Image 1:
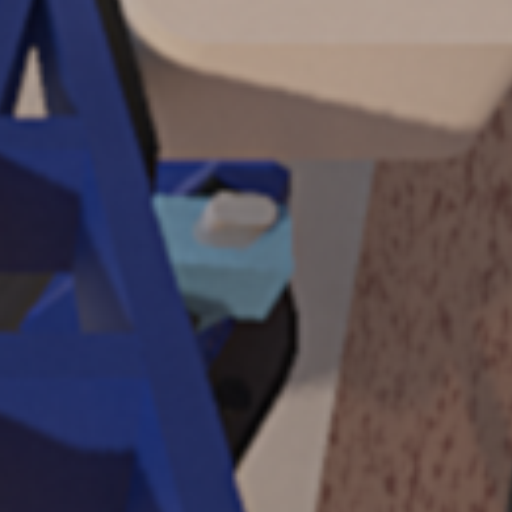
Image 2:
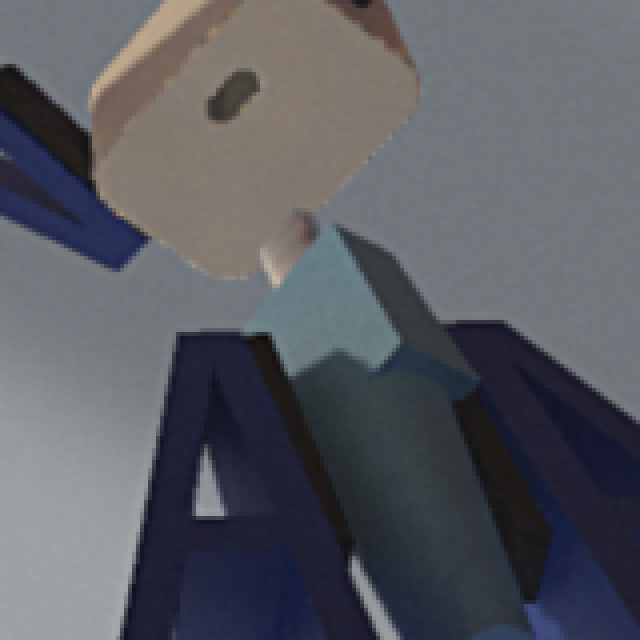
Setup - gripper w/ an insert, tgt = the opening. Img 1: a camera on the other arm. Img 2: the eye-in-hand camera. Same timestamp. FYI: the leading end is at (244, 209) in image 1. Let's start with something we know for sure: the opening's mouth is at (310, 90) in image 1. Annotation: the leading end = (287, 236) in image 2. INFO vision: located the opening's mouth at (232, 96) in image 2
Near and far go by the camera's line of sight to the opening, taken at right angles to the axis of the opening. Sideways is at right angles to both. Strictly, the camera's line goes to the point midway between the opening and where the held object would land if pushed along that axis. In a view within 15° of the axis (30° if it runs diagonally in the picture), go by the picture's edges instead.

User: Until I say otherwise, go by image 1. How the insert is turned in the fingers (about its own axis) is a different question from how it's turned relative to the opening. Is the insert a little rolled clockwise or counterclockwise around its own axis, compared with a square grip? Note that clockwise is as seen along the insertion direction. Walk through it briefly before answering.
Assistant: Across its leading end, its midline runs from (211, 206) to (277, 212)
Square in the fingers, that would run from (215, 190) to (273, 228)
So it's rolled about 31° clockwise
Answer: Clockwise

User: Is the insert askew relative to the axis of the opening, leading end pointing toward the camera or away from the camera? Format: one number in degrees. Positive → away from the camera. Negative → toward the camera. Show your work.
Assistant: Leading end at (244, 209)
20 mm back along its center line: (196, 269)
If it were straight, that would be at (196, 304)
The difference has a component of 29.6 px away from the camera
At about 10.55 px/mm, that's 29.6 / 10.55 = 2.8 mm
Its rear end leans asin(2.8 / 20) = 8° that way, so its leading end points toward the camera
Answer: -8

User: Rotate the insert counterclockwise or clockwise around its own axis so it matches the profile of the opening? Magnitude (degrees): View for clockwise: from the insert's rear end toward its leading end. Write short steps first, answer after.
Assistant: Across its leading end, its midline runs from (211, 206) to (277, 212)
Matched to the opening, that would run from (211, 209) to (277, 209)
So it's rolled about 5° counterclockwise
Answer: 5° clockwise

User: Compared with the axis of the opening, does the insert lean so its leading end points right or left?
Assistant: Right

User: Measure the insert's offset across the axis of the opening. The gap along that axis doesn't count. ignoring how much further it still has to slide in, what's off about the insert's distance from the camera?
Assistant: it's too far

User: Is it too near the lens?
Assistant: No

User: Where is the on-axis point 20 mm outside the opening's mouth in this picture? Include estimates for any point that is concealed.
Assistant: (248, 212)

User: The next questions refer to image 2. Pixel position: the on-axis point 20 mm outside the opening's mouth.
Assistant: (256, 205)

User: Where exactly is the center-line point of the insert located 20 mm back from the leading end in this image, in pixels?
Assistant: (364, 405)

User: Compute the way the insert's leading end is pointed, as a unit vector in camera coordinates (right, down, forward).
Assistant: [-0.04, -0.52, 0.85]

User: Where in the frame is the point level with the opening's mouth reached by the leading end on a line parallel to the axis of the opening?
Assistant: (255, 102)

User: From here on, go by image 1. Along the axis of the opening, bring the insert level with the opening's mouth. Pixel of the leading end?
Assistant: (316, 65)

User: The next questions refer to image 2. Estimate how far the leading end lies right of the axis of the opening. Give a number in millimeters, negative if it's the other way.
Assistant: +1.7

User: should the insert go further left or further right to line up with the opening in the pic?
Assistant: further left
